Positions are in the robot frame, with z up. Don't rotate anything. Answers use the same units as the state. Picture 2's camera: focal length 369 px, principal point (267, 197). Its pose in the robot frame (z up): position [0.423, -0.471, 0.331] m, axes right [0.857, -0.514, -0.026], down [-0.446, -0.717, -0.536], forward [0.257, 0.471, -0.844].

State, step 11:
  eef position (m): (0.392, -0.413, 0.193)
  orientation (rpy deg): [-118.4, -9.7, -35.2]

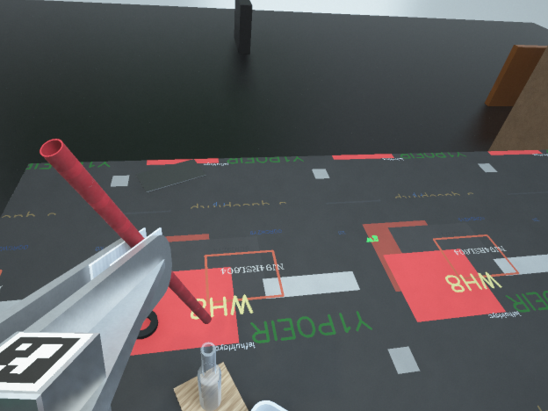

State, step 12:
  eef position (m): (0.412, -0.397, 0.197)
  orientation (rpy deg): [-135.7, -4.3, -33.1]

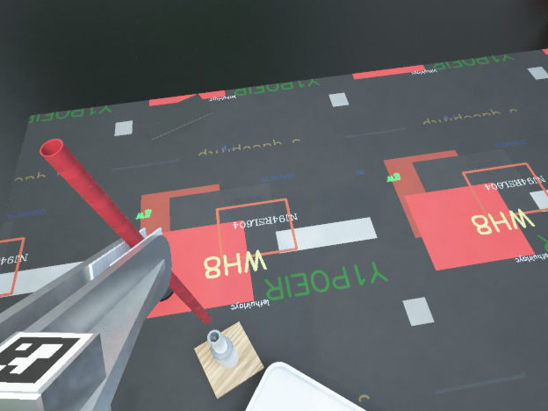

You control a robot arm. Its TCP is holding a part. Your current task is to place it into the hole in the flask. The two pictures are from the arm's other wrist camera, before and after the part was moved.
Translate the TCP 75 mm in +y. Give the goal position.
(0.412, -0.322, 0.197)

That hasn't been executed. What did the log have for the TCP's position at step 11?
(0.392, -0.413, 0.193)
